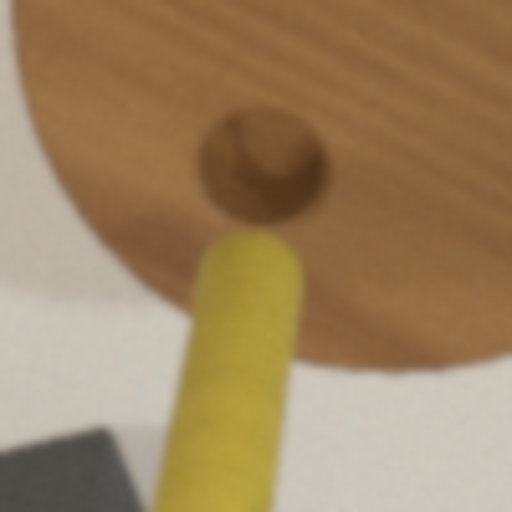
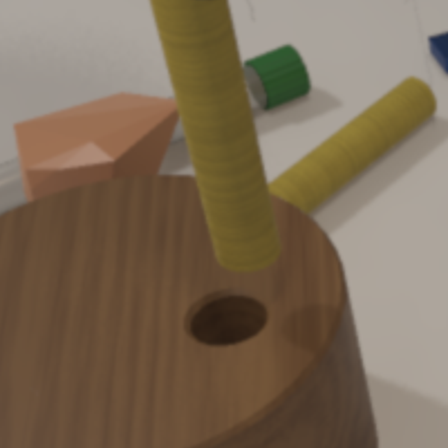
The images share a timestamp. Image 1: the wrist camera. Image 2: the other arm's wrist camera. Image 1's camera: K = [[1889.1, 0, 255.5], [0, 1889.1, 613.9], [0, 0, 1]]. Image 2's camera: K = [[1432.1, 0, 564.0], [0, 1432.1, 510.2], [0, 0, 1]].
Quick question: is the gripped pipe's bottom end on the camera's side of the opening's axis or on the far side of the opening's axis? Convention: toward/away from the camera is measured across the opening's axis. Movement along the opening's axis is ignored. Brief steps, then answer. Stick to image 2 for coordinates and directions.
Image 2: tip at (248, 250), opening at (227, 316)
Image 1: tip at (250, 278), opening at (261, 173)
Let g be the gap along the axis, d the offset away from image 2's camera, and s the offset to the right in image 2
s ≈ 6.0 mm
In image 2 it looks 9.2 mm out along the axis: 0.78 g + 0.62 d - 0.01 s = 9.2
In image 1 it looks -0.5 mm across the axis (right is positive): 0.96 d - 0.27 s = -0.5
Solving: g = 10.9 mm, d = 1.2 mm
=> far side
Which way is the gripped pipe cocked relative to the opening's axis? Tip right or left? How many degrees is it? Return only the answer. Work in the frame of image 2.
1° left
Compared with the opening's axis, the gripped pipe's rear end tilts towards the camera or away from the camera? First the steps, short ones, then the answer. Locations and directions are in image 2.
If it were straight, the gripped pipe would be seen about 54° from end-on
It's seen about 51° from end-on
Its rear end leans 54 - 51 = 3° towards the camera, so its tip points away from the camera
=> towards
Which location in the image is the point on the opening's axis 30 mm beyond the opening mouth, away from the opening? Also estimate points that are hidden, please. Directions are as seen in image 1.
(254, 323)
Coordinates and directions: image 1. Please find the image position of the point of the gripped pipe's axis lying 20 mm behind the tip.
(233, 385)
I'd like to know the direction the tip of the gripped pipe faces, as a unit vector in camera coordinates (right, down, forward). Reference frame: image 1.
[0.08, -0.63, 0.77]
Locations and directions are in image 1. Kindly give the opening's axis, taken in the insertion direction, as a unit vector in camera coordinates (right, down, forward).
[0.02, -0.63, 0.77]
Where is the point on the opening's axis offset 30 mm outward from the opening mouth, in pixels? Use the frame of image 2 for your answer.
(183, 162)
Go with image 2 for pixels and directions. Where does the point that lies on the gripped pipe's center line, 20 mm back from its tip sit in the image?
(224, 147)
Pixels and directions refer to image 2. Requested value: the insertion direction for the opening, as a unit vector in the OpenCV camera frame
[0.05, 0.66, 0.75]
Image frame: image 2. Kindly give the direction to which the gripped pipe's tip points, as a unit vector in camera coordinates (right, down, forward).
[0.01, 0.63, 0.77]
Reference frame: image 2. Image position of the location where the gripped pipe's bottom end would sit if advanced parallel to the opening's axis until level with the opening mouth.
(262, 303)
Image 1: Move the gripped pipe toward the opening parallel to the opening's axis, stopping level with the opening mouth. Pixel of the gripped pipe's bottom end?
(253, 226)
